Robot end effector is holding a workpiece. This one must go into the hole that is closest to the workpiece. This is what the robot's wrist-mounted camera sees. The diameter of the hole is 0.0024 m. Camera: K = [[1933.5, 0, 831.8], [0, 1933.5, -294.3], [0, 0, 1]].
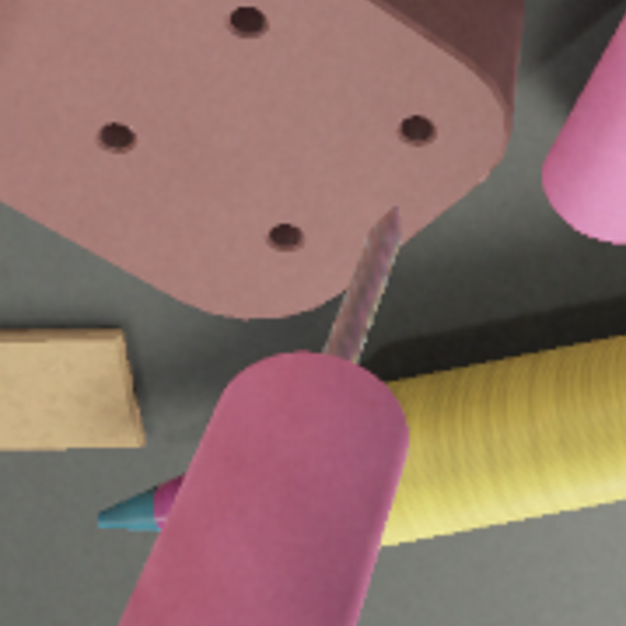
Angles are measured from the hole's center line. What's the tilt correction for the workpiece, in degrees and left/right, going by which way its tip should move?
6° left
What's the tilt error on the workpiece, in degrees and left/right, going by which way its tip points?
6° right
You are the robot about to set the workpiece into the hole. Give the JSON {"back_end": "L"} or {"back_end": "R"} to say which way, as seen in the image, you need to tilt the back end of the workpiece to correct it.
{"back_end": "R"}
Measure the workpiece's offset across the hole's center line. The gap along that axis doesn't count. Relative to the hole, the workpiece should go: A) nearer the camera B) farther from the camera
B
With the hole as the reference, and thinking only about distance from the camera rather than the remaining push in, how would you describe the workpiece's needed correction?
Further from the camera
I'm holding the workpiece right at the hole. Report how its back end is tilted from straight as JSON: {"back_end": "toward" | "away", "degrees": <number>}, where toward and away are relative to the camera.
{"back_end": "toward", "degrees": 12}
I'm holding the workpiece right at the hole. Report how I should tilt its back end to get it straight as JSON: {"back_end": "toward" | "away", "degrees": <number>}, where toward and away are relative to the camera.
{"back_end": "away", "degrees": 12}
